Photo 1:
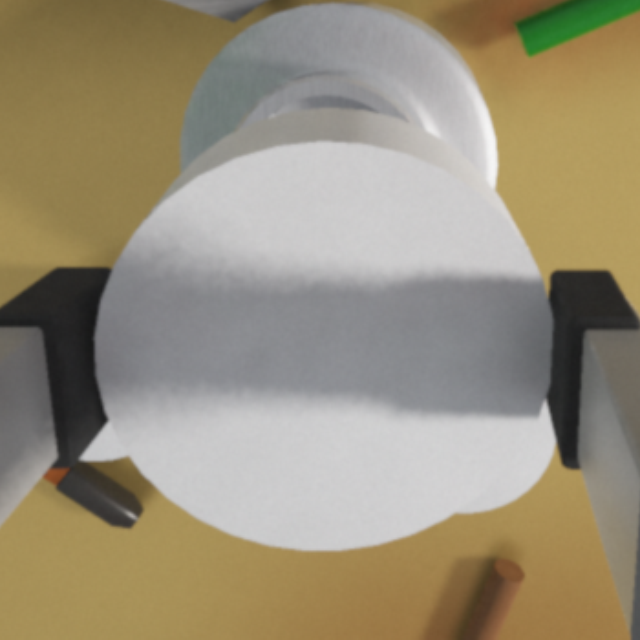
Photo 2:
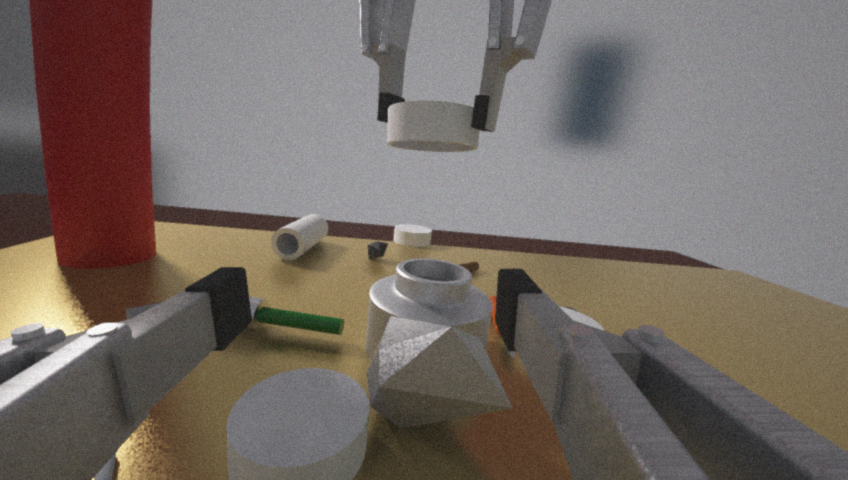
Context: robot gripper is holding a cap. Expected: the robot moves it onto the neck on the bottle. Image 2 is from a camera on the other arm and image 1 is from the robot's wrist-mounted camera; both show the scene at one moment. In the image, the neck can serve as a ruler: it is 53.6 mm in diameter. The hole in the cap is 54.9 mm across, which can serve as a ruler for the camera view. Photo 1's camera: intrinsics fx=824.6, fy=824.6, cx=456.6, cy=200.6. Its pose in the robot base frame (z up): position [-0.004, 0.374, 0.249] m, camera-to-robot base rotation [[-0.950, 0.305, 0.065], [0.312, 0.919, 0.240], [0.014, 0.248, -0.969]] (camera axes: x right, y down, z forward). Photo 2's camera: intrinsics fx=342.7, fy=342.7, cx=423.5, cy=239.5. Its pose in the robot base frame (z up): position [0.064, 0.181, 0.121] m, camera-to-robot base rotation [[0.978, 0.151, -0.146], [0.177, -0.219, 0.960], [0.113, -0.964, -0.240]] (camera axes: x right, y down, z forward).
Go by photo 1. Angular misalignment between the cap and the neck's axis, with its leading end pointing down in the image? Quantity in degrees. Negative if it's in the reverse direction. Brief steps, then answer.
Leading end at x=336, y=295
20 mm back along its center line: x=332, y=355
If it were straight, that would be at x=317, y=348
The difference has a component of 7.5 px down in the image
At about 6.9 px/mm, that's 7.5 / 6.9 = 1.1 mm
Its rear end leans asin(1.1 / 20) = 3° that way, so its leading end points up in the image
Answer: -3
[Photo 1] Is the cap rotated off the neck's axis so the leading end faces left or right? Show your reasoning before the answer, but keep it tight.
Leading end at x=336, y=295
20 mm back along its center line: x=332, y=355
If it were straight, that would be at x=317, y=348
The difference has a component of 14.9 px right
At about 7.48 px/mm, that's 14.9 / 7.48 = 2.0 mm
Its rear end leans asin(2.0 / 20) = 6° that way, so its leading end points left
Answer: Left
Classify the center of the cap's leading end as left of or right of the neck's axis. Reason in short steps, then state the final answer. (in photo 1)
Leading end at x=336, y=295, neck at x=329, y=181
Gap along the axis ≈ 83.0 mm
Pushed straight on, it lands at x=378, y=178
Its miss has a component of 48.8 px right
Scale that way ≈ 3.93 px/mm
Offset = 48.8 / 3.93 = 12.4 mm
Answer: Right
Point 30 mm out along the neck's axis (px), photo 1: x=310, y=212
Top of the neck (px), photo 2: x=434, y=269
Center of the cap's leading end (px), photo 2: x=432, y=146
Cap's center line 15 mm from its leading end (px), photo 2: x=433, y=123
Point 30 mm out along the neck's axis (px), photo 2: x=439, y=228
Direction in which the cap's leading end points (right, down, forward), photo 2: [-0.05, 0.99, 0.15]
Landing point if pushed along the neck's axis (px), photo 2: x=418, y=265
